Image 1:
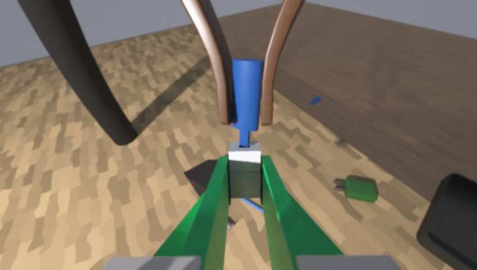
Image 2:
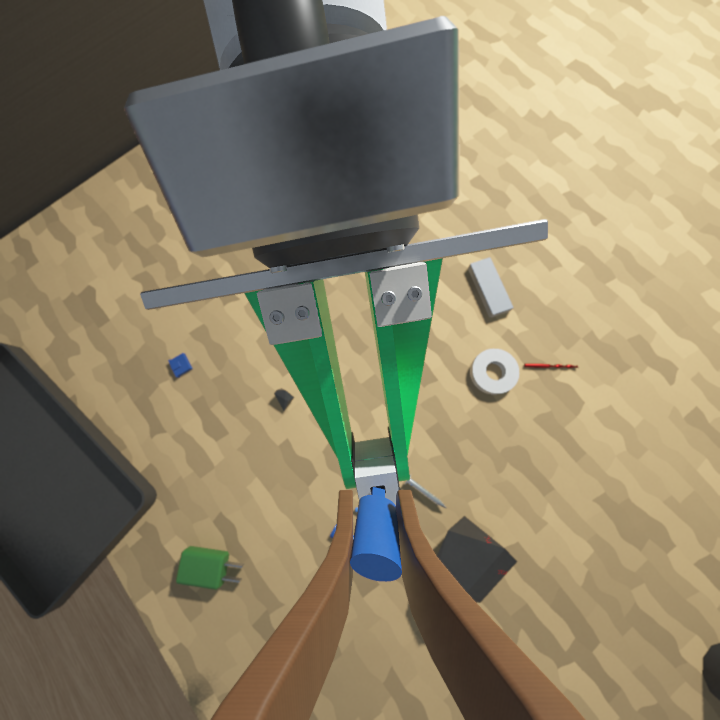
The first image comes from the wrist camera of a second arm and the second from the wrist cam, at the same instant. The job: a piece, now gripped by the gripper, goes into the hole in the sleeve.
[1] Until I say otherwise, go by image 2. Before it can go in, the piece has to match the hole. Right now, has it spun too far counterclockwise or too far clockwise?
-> clockwise
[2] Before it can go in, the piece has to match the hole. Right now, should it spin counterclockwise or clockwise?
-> counterclockwise
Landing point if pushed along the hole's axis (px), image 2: (378, 490)
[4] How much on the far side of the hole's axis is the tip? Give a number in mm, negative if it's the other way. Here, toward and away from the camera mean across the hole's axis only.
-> -0.1
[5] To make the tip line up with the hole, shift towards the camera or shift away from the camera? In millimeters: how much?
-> Away, 0.1 mm
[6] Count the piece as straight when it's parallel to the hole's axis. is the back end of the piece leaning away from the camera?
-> no
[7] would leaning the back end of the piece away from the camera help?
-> yes
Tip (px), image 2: (378, 491)
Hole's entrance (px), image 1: (244, 146)
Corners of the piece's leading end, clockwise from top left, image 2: (372, 486), (385, 489), (383, 496), (371, 493)
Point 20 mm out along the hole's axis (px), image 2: (382, 531)
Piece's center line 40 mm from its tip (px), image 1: (247, 60)
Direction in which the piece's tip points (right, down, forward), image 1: [-0.02, 0.87, 0.49]
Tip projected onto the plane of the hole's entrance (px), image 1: (244, 146)
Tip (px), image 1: (244, 144)
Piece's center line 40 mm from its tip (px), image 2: (375, 567)
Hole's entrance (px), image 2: (378, 490)
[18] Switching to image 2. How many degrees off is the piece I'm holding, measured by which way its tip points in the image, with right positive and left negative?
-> 4°
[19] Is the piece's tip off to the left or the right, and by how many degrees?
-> The right, 4°
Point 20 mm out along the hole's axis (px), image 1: (243, 107)
